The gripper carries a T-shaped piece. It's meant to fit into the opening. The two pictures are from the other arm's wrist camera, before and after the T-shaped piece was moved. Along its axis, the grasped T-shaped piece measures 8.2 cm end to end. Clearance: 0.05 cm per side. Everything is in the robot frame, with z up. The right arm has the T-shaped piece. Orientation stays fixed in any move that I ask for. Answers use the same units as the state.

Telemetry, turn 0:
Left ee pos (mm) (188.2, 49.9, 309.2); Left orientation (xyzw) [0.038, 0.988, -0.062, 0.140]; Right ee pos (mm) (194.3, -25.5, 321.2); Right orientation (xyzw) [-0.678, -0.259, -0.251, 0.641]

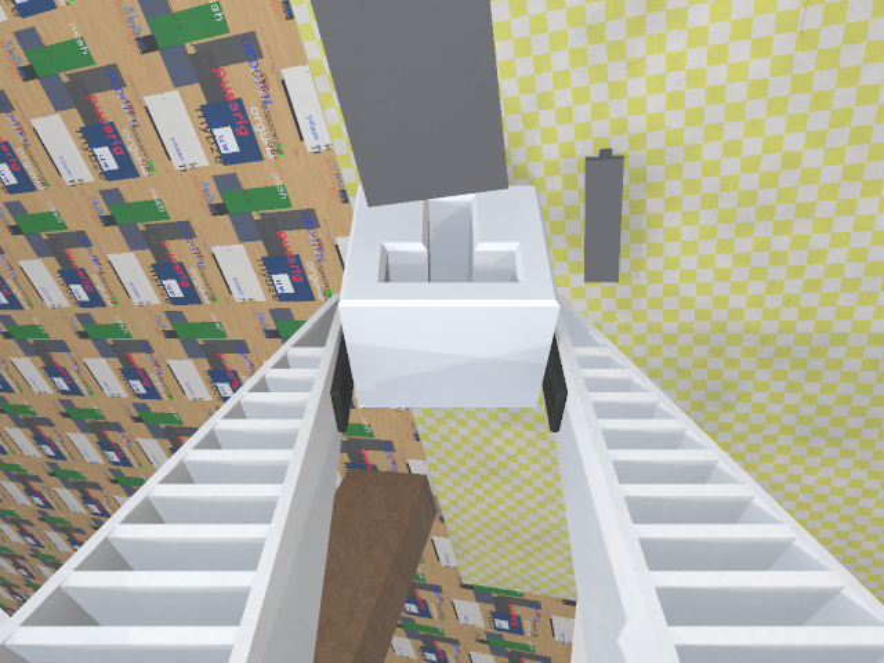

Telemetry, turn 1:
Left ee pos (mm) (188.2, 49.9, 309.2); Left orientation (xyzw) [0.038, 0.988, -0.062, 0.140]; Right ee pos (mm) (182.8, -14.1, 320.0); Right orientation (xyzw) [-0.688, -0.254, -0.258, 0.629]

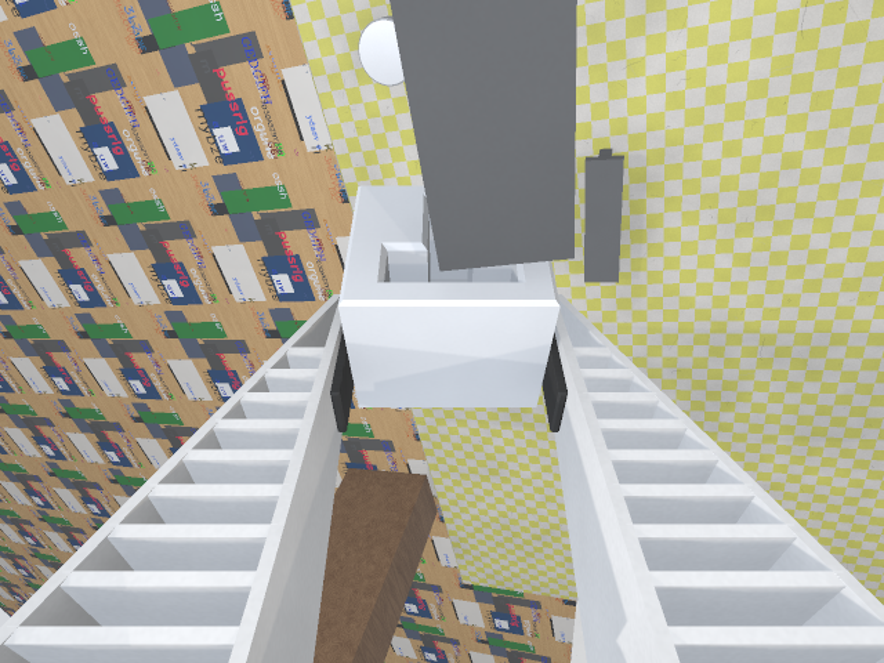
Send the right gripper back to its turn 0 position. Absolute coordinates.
(194.3, -25.5, 321.2)
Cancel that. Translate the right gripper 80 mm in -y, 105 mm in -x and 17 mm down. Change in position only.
(-105.0, -80.0, -17.0)
